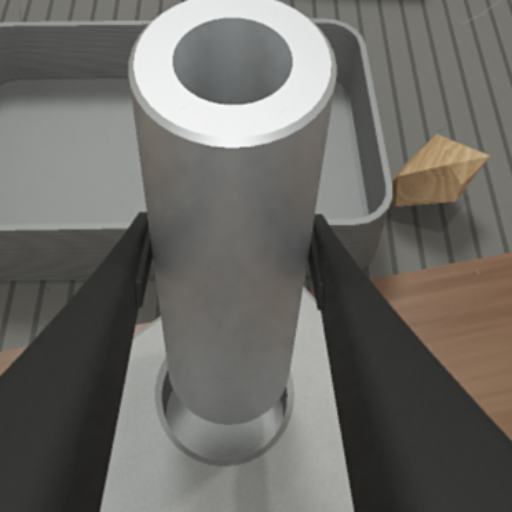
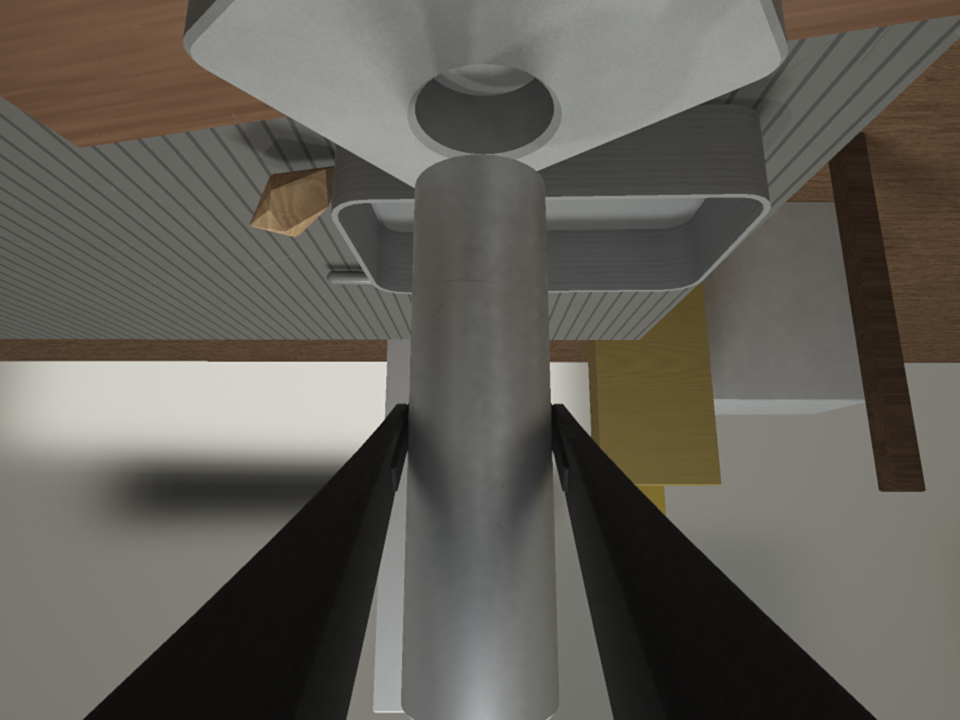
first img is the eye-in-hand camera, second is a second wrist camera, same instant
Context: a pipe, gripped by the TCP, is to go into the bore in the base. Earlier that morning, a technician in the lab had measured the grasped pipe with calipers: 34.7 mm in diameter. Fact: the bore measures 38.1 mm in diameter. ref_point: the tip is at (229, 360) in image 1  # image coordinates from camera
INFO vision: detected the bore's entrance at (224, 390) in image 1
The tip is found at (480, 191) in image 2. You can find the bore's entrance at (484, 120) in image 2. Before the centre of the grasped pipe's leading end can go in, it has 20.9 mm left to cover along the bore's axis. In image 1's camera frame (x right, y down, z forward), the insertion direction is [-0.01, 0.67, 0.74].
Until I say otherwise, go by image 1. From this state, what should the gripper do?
It's lined up and straight, so slide it straight in.
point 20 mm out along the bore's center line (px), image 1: (224, 364)
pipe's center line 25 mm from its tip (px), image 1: (229, 321)
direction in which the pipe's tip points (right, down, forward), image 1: [-0.01, 0.68, 0.73]
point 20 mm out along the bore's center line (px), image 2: (484, 186)
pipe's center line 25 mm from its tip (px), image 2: (480, 279)
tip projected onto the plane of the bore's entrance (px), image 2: (480, 122)
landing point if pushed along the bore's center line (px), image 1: (228, 387)
